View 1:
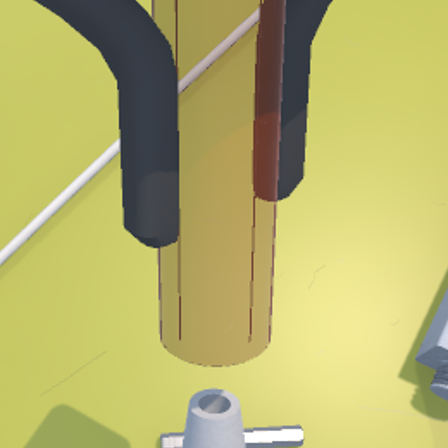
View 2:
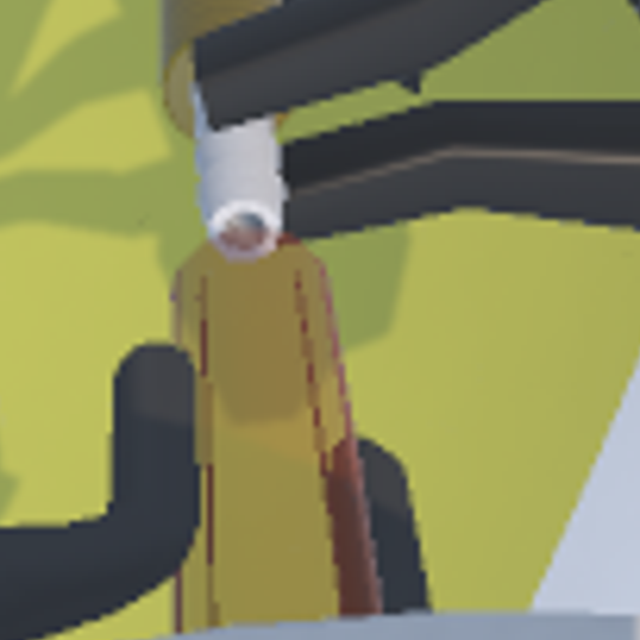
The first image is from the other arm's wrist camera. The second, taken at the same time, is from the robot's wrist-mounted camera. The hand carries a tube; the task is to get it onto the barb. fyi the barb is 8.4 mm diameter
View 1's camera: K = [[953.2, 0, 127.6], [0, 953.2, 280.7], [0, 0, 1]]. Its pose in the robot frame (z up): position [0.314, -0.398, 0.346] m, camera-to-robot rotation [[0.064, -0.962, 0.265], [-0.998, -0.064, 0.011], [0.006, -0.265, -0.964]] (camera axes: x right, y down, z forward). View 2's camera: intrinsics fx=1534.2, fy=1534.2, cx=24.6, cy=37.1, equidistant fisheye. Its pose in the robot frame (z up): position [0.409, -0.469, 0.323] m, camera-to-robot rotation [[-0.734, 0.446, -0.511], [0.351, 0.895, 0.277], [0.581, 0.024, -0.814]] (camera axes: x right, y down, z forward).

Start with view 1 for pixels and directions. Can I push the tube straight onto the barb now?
Yes. It's lined up and straight, so guide it straight on.
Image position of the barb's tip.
(214, 403)
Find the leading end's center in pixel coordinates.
(215, 336)
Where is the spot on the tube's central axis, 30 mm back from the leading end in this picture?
(217, 101)
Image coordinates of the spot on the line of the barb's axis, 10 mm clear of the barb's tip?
(215, 338)
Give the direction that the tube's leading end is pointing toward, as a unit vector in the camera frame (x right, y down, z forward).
[0.04, 0.87, 0.49]
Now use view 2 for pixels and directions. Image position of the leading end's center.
(250, 293)
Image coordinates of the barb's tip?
(244, 231)
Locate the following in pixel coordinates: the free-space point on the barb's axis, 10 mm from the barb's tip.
(250, 292)
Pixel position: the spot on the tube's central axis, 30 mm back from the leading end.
(271, 532)
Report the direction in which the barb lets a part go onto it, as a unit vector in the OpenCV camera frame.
[0.07, -0.41, 0.91]
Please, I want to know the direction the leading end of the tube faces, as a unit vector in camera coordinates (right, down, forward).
[0.07, -0.41, 0.91]
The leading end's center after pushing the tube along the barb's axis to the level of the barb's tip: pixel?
(244, 231)
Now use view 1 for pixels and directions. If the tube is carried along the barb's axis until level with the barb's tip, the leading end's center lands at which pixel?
(214, 403)
